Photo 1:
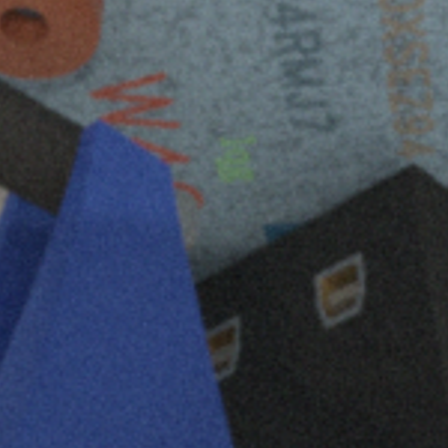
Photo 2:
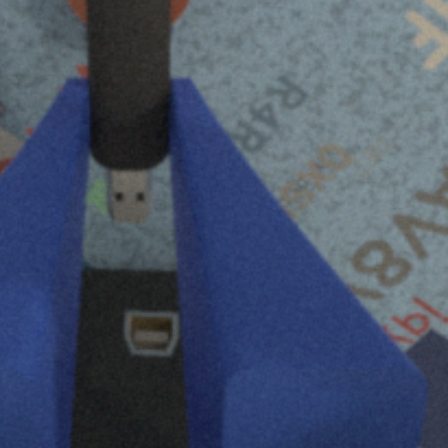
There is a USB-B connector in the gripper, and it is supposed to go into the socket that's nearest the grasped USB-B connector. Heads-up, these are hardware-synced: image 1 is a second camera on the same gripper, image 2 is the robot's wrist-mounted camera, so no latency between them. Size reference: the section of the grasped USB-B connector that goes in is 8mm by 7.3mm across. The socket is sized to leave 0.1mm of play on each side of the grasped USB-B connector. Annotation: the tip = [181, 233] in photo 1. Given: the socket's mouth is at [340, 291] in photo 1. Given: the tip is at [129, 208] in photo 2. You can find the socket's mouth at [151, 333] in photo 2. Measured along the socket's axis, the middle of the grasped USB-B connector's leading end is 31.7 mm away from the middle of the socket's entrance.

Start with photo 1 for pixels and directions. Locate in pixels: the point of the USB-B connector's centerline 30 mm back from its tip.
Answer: [25, 146]

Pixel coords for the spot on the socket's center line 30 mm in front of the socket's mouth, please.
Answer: [208, 204]

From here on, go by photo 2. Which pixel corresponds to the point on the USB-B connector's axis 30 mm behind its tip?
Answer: [129, 57]

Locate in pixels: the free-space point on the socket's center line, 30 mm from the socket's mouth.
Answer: [152, 201]

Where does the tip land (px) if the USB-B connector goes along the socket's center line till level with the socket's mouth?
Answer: [129, 351]

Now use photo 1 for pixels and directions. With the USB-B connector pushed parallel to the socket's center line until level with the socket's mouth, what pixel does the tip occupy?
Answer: [324, 324]

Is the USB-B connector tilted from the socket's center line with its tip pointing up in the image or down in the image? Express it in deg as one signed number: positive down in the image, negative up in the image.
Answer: -3

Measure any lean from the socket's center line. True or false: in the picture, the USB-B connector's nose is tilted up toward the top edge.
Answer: True

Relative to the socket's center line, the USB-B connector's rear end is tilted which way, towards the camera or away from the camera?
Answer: Towards

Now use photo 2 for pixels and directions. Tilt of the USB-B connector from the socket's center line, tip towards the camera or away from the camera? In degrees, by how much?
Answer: Away, 3 degrees

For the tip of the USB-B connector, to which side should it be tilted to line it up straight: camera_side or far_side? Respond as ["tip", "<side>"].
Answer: ["tip", "camera_side"]
